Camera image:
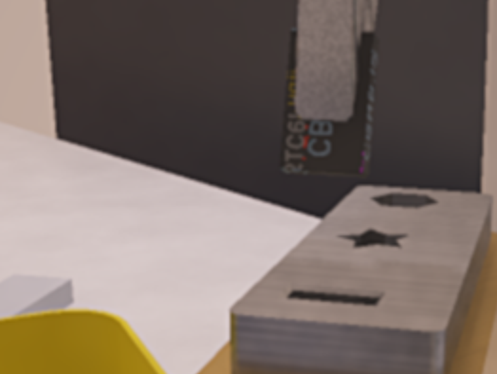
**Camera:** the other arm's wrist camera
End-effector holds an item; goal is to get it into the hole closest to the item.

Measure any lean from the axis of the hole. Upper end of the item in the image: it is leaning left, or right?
right
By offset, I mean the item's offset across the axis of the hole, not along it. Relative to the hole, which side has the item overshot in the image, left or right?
Left
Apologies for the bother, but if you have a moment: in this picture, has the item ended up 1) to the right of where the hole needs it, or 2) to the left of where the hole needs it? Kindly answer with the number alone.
2
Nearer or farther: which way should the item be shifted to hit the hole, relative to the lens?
Nearer
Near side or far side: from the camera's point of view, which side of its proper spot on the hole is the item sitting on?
Far side
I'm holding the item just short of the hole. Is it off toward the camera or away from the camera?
It's off away from the camera.
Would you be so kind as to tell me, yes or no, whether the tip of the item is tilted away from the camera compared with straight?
No
